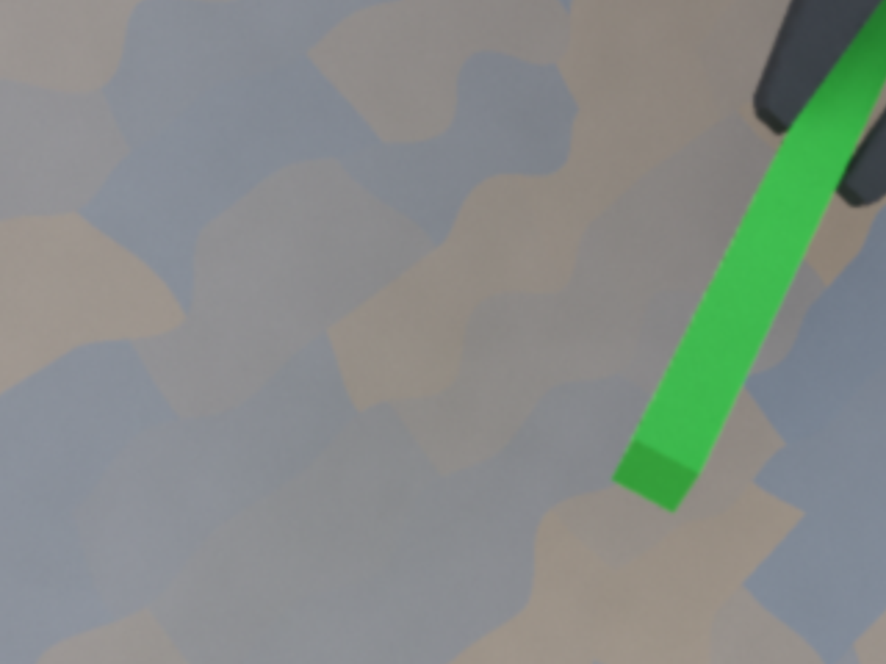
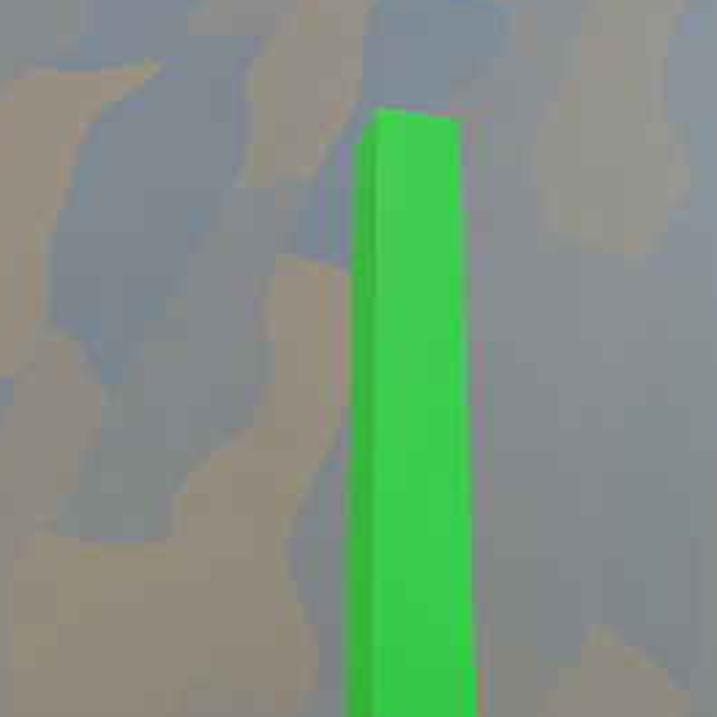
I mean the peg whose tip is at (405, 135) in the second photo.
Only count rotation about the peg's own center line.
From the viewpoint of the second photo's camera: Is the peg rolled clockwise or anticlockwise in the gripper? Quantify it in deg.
17° clockwise
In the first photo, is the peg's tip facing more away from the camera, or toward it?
toward
